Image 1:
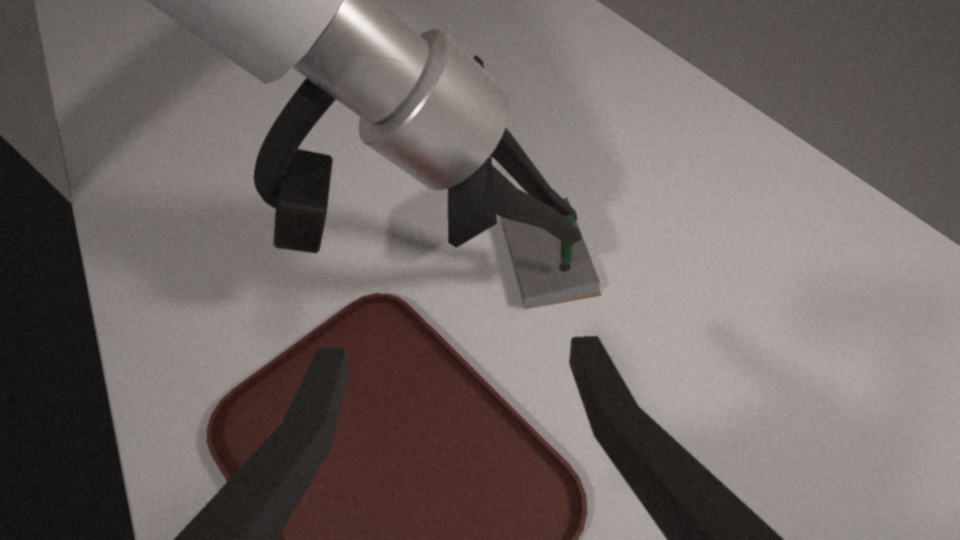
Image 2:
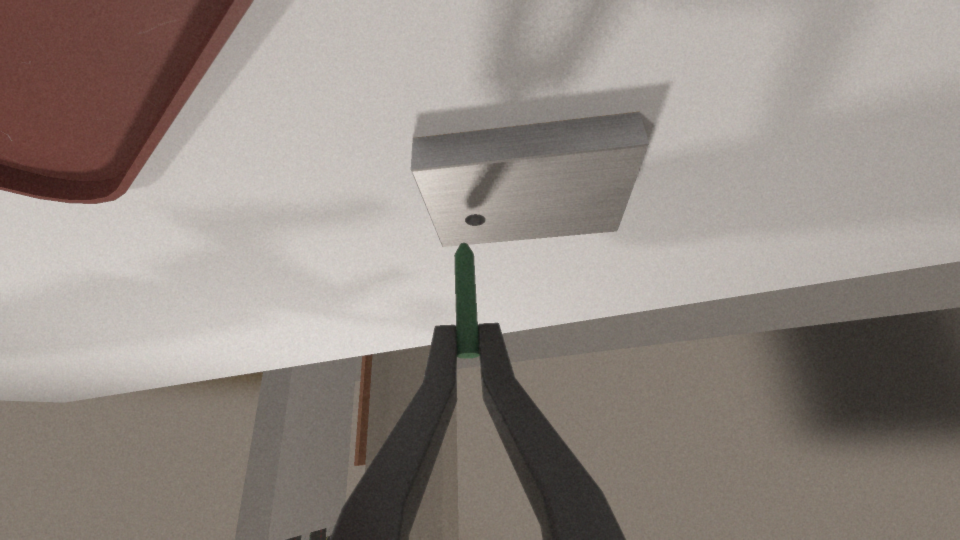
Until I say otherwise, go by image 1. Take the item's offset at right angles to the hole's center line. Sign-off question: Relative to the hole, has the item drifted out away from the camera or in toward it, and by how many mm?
In toward the camera, 4.5 mm
